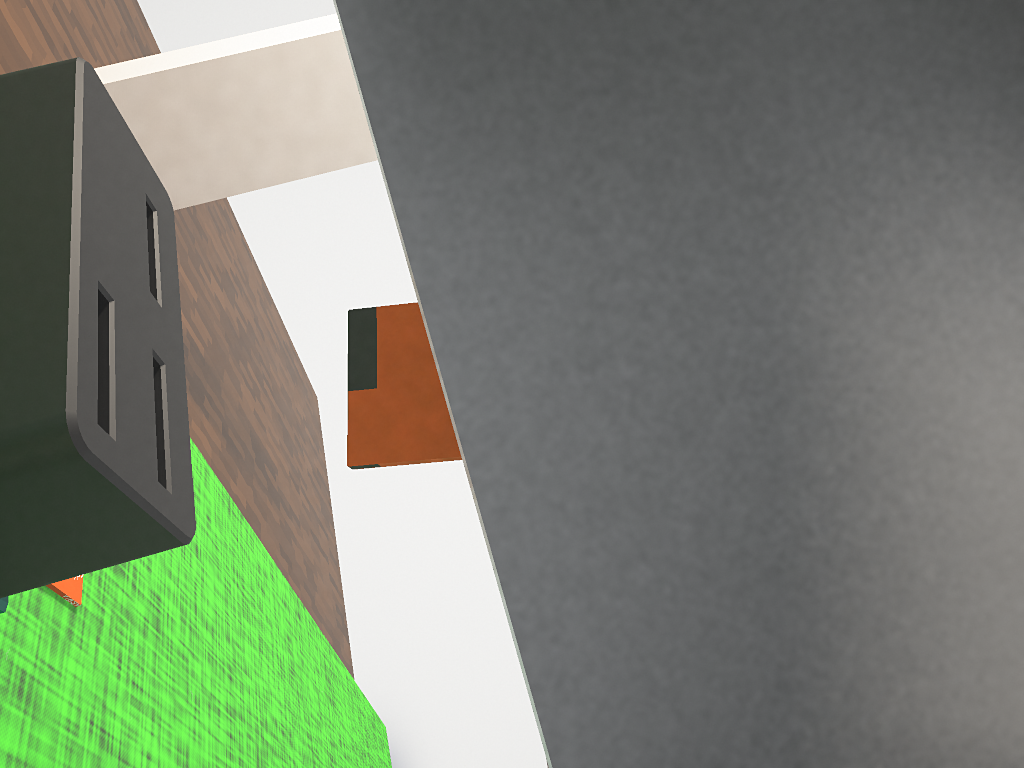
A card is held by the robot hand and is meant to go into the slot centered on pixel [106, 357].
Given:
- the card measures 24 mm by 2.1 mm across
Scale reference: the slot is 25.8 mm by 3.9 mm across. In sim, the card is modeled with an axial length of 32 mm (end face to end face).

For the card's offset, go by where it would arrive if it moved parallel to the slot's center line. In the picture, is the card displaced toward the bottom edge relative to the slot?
Yes
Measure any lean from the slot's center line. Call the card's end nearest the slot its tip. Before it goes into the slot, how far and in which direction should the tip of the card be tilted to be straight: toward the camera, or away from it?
12° toward the camera
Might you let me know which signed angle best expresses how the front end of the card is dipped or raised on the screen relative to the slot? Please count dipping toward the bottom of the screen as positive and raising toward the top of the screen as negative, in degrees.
-9°
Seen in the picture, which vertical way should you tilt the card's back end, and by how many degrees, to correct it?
Up, 9°
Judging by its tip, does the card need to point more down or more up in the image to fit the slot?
down
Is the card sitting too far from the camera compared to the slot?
No
